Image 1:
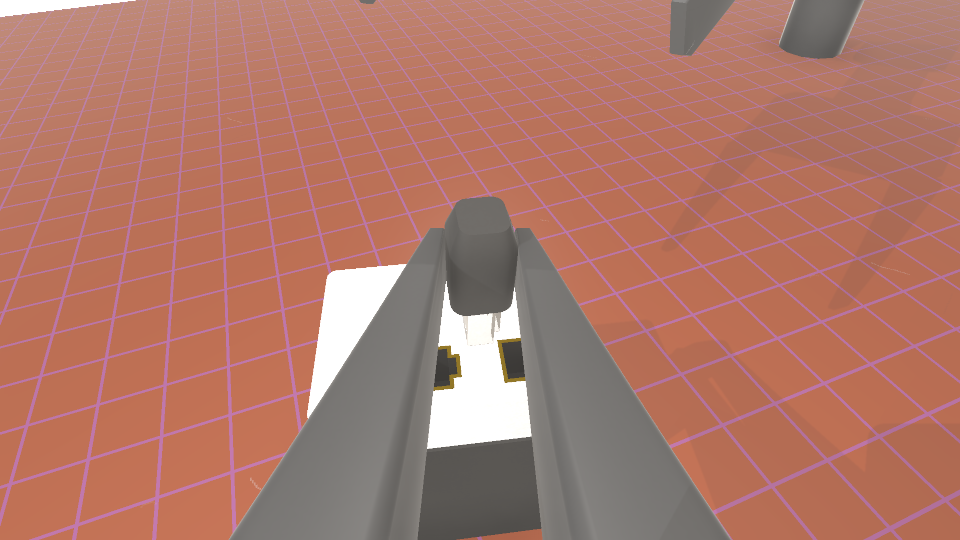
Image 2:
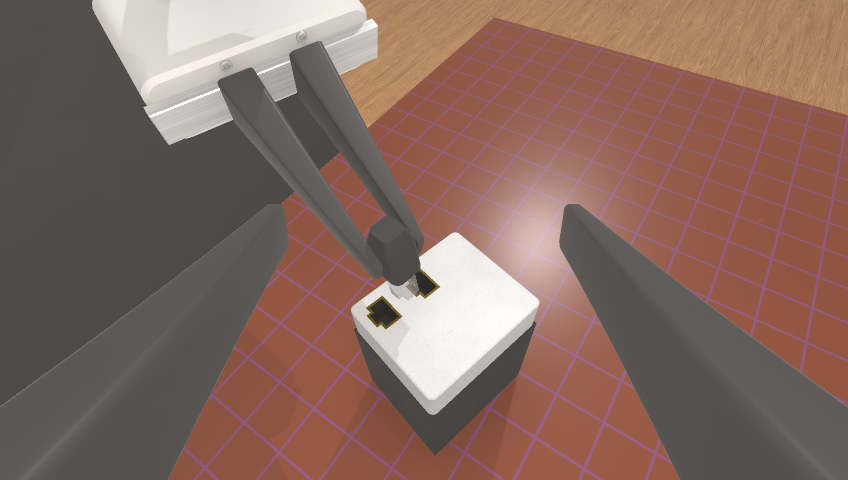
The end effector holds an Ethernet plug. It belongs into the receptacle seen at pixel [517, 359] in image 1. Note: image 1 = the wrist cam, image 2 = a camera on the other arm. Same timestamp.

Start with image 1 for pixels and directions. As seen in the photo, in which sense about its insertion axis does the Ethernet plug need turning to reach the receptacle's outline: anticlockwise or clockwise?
clockwise

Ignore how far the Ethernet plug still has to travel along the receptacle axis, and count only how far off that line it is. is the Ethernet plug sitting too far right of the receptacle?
no

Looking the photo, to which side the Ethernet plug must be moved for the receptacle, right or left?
Right

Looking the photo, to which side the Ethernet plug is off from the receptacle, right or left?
Left

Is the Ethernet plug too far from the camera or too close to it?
Too far from the camera, by 1 mm.

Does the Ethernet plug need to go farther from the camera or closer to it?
Closer to the camera, by 1 mm.

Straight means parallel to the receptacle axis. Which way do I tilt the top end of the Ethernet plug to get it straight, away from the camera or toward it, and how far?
Away from the camera, 5 degrees

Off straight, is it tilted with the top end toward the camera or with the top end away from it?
Top toward

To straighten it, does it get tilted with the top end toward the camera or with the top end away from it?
Top away

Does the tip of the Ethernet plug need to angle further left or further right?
Further right
